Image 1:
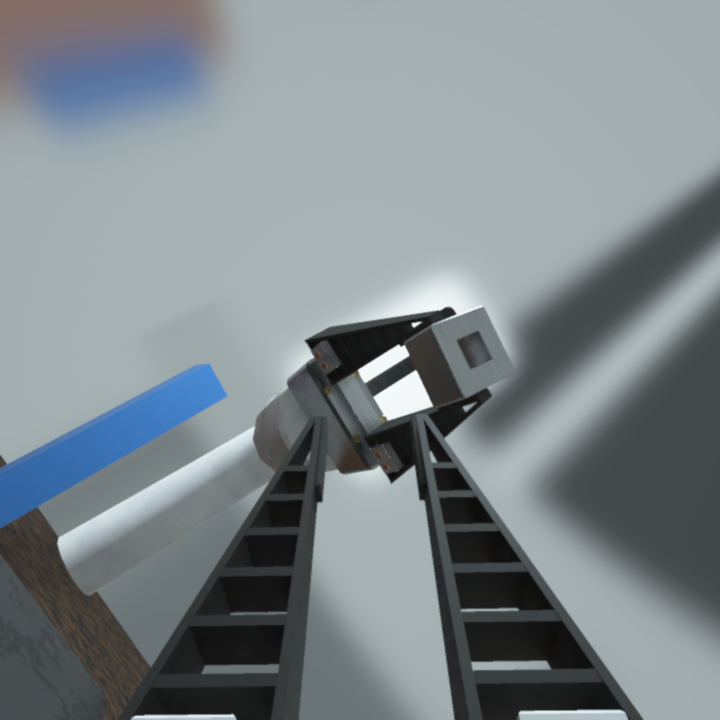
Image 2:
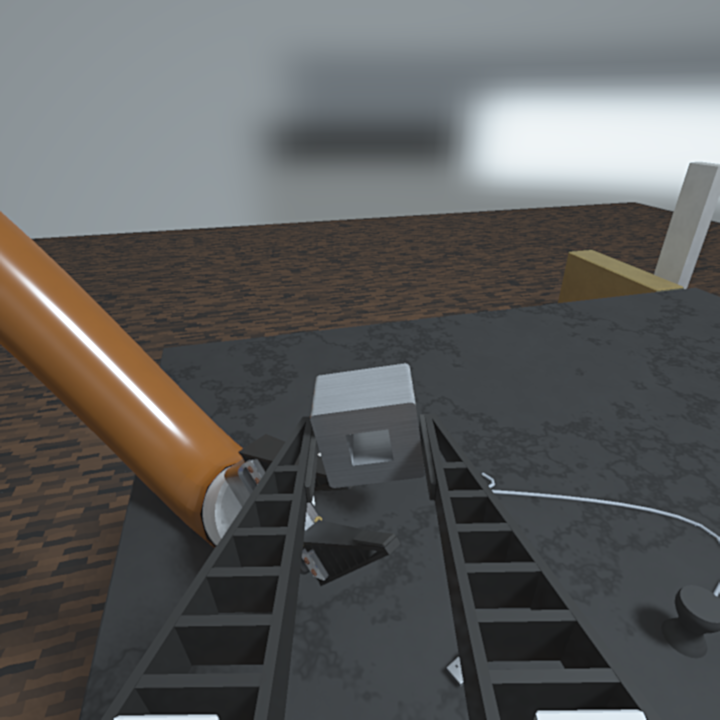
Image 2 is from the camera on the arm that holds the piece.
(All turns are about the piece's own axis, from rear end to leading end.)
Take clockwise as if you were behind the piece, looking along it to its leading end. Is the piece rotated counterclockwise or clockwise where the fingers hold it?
Counterclockwise
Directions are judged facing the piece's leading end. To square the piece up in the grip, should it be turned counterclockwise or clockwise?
Counterclockwise
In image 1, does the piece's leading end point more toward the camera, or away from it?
Toward
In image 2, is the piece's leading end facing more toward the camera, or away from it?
Away
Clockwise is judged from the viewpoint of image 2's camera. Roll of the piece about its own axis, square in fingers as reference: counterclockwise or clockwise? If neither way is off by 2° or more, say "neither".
Counterclockwise
